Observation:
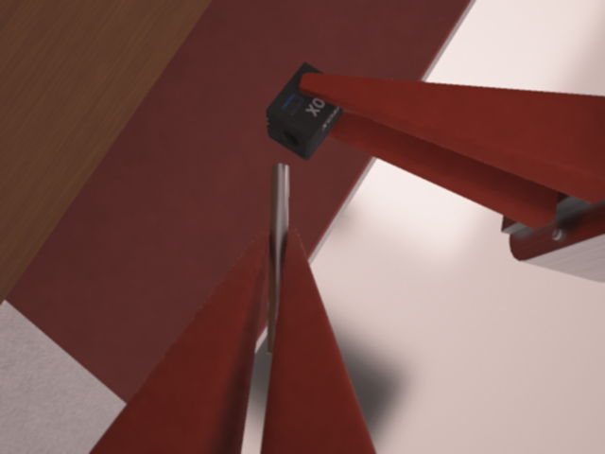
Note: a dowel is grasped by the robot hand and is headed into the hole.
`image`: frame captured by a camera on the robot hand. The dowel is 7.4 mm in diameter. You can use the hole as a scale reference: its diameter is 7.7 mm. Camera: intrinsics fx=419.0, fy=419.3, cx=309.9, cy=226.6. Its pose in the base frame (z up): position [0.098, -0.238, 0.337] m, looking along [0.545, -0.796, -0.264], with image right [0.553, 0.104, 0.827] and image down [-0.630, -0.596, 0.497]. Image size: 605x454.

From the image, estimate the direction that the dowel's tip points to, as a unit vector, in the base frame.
[0.75, 0.36, -0.55]
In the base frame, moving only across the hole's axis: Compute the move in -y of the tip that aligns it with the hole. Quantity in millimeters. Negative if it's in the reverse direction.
-9.4
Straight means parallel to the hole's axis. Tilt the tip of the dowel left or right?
Right
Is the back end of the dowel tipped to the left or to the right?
right
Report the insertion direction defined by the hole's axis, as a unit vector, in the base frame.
[0.94, 0.33, 0.00]
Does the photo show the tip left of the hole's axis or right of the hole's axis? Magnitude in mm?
4.0 mm right
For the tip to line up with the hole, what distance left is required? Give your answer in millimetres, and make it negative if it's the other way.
4.0
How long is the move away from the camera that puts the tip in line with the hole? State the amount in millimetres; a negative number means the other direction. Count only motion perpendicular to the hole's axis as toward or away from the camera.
-9.1
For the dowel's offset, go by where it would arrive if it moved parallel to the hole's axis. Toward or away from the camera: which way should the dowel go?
Toward the camera
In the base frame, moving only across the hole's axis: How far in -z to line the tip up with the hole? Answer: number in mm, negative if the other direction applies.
-0.3
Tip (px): (280, 166)
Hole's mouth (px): (289, 138)
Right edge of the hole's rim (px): (296, 144)
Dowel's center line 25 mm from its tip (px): (279, 223)
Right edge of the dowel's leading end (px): (287, 167)
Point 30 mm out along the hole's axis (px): (245, 195)
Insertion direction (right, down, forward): [0.56, -0.79, 0.25]
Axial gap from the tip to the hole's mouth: 8.7 mm
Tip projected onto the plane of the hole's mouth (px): (291, 151)
